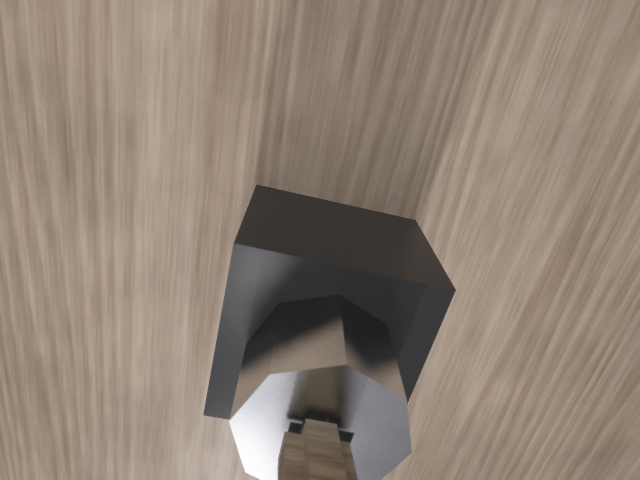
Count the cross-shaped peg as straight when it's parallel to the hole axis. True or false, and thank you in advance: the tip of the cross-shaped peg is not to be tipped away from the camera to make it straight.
True
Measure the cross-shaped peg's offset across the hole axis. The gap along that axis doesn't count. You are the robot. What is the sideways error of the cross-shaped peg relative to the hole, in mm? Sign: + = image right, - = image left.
-1.6 mm
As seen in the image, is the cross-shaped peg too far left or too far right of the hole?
Too far left
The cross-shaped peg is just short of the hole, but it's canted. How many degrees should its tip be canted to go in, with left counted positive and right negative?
-3°
